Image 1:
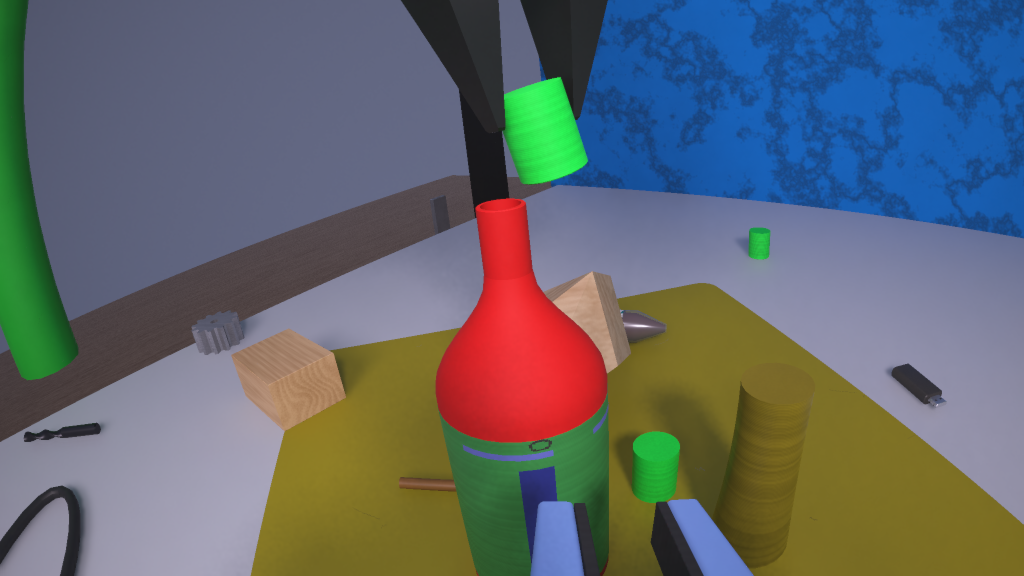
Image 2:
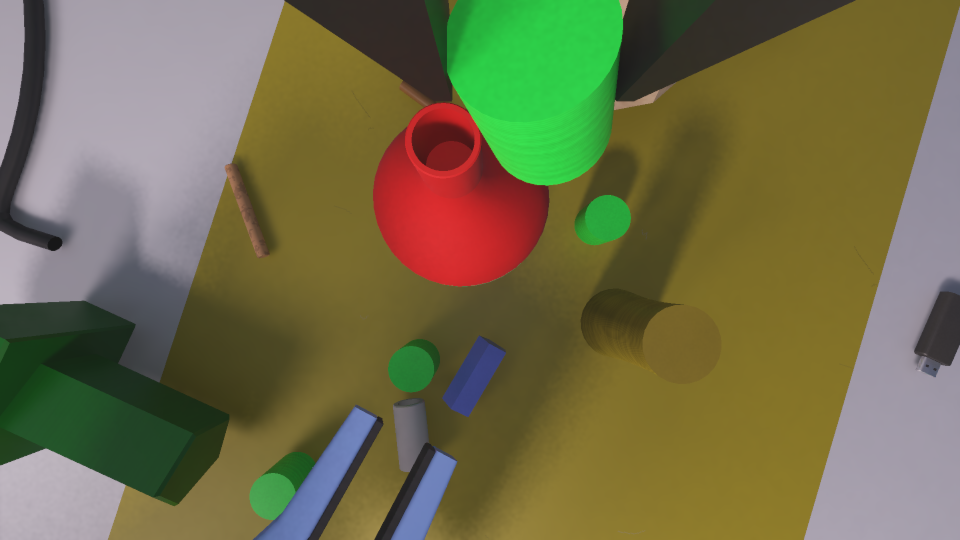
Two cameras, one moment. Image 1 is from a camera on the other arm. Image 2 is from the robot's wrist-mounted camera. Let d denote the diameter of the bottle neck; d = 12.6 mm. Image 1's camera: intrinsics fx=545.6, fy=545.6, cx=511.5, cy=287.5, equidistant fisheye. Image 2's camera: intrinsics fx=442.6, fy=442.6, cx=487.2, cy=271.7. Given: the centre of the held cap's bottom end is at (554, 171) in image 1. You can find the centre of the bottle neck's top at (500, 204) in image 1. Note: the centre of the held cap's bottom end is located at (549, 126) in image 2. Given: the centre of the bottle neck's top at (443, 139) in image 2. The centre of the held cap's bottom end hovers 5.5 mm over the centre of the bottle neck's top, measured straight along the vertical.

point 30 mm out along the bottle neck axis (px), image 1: (486, 82)
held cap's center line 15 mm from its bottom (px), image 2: (537, 73)
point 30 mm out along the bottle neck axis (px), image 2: (410, 37)
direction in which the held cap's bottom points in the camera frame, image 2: [0.23, 0.09, 0.97]
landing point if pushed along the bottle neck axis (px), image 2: (544, 138)
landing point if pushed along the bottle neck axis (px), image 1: (556, 191)

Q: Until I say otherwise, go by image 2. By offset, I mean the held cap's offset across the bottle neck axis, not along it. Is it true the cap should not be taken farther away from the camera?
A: Yes

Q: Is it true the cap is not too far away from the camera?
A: No

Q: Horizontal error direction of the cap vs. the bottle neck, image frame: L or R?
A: R

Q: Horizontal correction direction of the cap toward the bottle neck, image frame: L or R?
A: L

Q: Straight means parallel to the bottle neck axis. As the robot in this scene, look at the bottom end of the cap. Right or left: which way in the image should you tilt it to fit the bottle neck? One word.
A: left

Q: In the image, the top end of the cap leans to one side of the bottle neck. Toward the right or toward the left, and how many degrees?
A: Toward the left, 13°

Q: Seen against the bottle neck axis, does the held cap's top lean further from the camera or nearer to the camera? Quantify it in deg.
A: 4° further

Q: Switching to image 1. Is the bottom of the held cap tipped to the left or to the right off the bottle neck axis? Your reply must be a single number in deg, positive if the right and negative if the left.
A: 13

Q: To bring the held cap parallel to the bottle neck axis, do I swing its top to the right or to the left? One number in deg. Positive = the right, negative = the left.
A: 13
